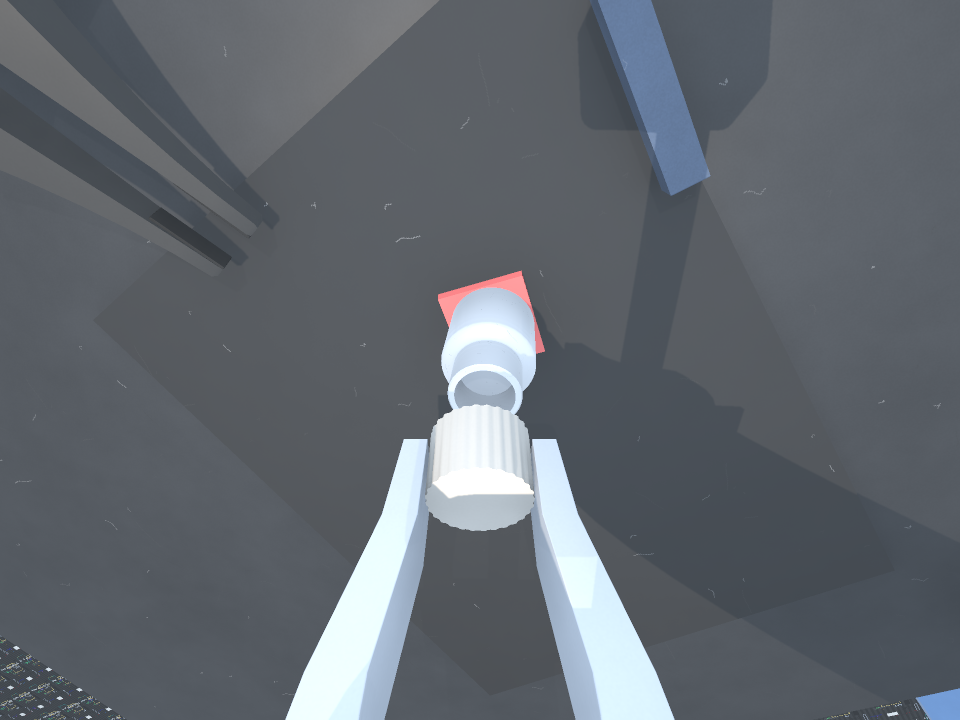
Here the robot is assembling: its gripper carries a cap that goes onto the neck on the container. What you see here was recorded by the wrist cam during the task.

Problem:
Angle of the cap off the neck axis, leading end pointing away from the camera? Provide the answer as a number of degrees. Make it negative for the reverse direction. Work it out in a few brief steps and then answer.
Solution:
Leading end at (479, 438)
20 mm back along its center line: (479, 487)
If it were straight, that would be at (475, 480)
The difference has a component of 7.2 px away from the camera
At about 2.33 px/mm, that's 7.2 / 2.33 = 3.1 mm
Its back end leans asin(3.1 / 20) = 9° that way, so its leading end points toward the camera
Final answer: -9

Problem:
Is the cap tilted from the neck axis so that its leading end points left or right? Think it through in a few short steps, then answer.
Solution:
Leading end at (479, 438)
20 mm back along its center line: (479, 487)
If it were straight, that would be at (475, 480)
The difference has a component of 5.5 px right
At about 3.22 px/mm, that's 5.5 / 3.22 = 1.7 mm
Its back end leans asin(1.7 / 20) = 5° that way, so its leading end points left
Final answer: Left

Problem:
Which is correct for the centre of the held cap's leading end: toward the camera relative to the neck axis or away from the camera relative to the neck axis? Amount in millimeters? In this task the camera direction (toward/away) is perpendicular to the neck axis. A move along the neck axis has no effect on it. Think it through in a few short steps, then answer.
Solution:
Leading end at (479, 438), neck at (484, 396)
Gap along the axis ≈ 24.8 mm
Pushed straight on, it lands at (484, 397)
Its miss has a component of 0.6 px away from the camera
Scale that way ≈ 2.11 px/mm
Offset = 0.6 / 2.11 = 0.3 mm
Final answer: Away, 0.3 mm

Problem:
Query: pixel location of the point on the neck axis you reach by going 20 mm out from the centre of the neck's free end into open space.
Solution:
(481, 429)

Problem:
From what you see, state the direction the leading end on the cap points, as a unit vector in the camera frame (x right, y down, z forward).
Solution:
[0.00, -0.65, 0.76]
